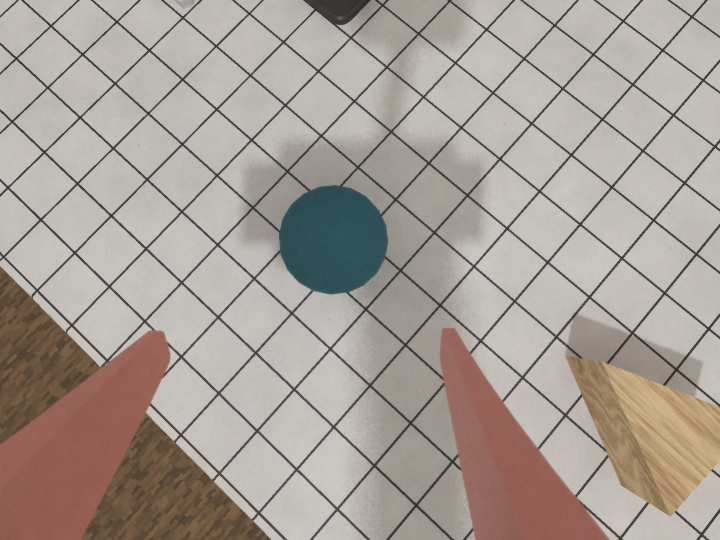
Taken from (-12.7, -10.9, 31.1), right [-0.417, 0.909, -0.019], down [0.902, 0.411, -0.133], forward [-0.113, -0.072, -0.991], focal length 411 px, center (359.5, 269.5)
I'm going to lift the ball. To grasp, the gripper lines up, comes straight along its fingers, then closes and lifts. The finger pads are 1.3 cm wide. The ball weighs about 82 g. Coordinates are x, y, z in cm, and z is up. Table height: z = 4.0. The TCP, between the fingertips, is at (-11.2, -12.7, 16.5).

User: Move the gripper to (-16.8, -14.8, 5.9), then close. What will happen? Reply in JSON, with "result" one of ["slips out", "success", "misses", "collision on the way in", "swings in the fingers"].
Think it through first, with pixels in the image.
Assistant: Open fingertips: (262, 239) and (415, 237)
Their height above the table: 1.9 cm
Way in: clear.
The fingers overlap it by 4.5 cm from their tips.
Width at the pads: 6.4 cm
Once gripped, the pads press on it head-on.
Weight: about 82 g
Center of mass: (333, 240)
The pads can hold that.
Answer: {"result": "success"}

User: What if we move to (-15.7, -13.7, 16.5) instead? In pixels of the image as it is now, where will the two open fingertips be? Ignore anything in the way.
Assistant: (202, 219) and (465, 216)

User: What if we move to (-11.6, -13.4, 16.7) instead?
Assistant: (153, 323) and (428, 321)

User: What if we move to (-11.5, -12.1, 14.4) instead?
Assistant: (210, 339) and (447, 338)

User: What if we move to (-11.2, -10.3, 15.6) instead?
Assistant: (237, 370) and (497, 368)

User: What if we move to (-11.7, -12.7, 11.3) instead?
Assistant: (224, 329) and (425, 328)

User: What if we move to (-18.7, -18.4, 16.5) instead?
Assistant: (129, 99) and (379, 94)

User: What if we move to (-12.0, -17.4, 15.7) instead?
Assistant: (79, 270) and (330, 268)
